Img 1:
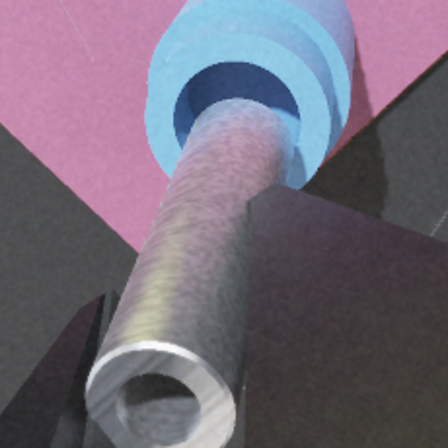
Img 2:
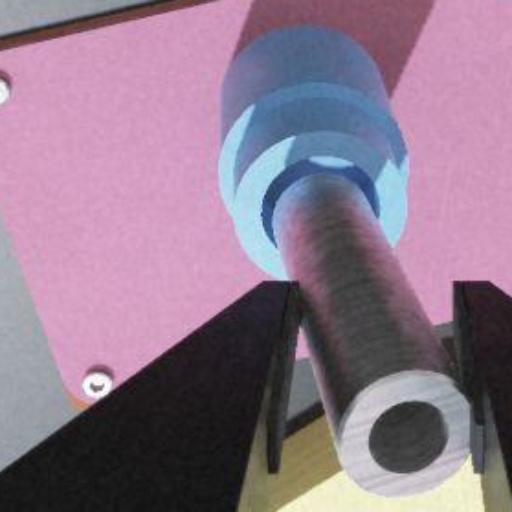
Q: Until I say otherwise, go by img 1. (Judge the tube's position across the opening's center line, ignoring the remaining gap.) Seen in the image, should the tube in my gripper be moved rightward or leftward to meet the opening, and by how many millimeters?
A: Leftward, 1.4 mm
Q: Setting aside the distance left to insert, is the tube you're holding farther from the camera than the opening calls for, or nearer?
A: Farther
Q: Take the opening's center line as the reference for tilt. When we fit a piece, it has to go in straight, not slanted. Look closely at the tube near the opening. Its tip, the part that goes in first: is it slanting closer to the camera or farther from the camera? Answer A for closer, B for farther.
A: A
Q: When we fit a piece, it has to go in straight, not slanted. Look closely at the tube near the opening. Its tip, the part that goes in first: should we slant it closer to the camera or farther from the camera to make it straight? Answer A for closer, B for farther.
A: B
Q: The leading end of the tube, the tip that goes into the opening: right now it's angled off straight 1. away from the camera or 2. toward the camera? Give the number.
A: 2
